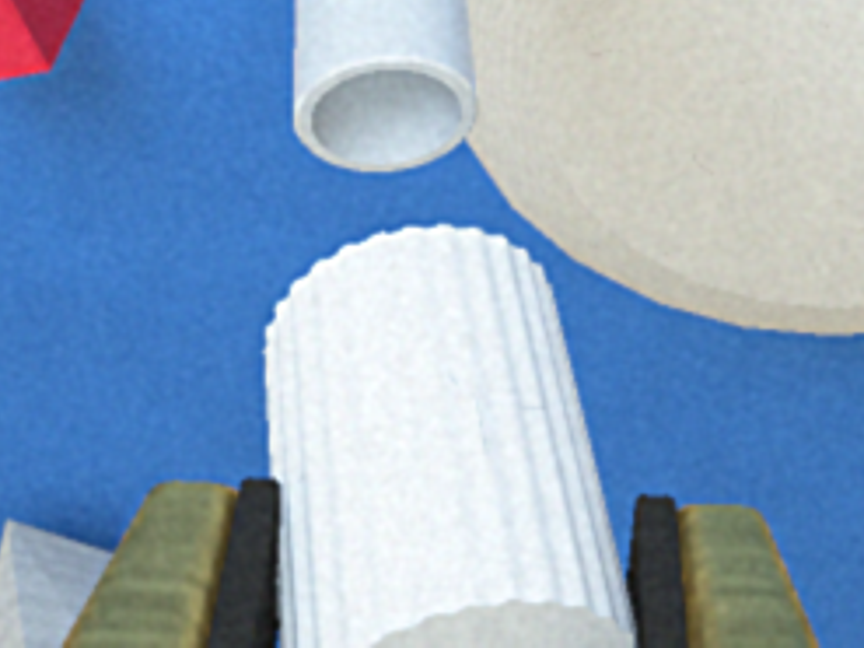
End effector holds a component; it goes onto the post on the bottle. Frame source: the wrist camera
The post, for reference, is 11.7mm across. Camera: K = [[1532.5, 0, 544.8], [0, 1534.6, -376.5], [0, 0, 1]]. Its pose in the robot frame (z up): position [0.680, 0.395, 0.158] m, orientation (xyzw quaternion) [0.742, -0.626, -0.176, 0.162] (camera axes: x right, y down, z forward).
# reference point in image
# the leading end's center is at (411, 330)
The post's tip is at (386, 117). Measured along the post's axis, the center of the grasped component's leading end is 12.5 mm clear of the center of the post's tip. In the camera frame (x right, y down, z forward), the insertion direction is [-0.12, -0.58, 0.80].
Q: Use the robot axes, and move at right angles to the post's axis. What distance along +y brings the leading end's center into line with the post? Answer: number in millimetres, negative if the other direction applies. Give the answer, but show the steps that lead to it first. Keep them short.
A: Move right ≈ -0.9 mm, along [0.14, -0.97, -0.18]
Move to the far side ≈ -3.0 mm, along [-0.98, -0.12, -0.14]
y: -0.9 × -0.97 + -3.0 × -0.12 = 1.2 mm
Final answer: +1.2
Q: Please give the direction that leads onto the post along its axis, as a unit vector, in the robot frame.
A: [0.12, 0.20, -0.97]
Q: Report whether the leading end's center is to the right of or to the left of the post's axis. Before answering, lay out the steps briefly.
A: Leading end at (411, 330), post at (386, 117)
Gap along the axis ≈ 12.5 mm
Pushed straight on, it lands at (402, 145)
Its miss has a component of 14.2 px right
Scale that way ≈ 15.75 px/mm
Offset = 14.2 / 15.75 = 0.9 mm
Final answer: Right
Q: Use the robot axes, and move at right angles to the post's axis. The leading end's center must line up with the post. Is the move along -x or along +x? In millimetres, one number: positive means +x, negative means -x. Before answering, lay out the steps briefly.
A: Move right ≈ -0.9 mm, along [0.14, -0.97, -0.18]
Move to the far side ≈ -3.0 mm, along [-0.98, -0.12, -0.14]
x: -0.9 × 0.14 + -3.0 × -0.98 = 2.8 mm
Final answer: +2.8
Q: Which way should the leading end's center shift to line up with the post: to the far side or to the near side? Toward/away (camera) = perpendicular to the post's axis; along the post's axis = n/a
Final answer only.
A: Near side
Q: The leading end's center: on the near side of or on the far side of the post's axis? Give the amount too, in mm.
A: 3.0 mm to the far side
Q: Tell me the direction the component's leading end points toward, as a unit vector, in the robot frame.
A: [-0.04, 0.26, -0.97]
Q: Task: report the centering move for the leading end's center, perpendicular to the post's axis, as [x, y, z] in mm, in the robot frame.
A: [2.8, 1.2, 0.6]
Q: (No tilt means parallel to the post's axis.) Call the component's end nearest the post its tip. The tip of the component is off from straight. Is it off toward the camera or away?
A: away
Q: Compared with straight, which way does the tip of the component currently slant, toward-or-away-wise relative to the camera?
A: Away from the camera
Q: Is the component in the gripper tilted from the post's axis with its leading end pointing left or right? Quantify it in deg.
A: 5 degrees left
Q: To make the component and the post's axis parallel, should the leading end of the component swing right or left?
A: Right
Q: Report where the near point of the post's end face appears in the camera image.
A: (383, 58)
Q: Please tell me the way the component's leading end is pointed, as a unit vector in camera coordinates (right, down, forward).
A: [-0.20, -0.45, 0.87]
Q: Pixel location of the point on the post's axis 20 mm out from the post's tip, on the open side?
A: (400, 437)
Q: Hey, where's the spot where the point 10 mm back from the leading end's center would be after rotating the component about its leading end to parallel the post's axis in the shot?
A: (421, 511)
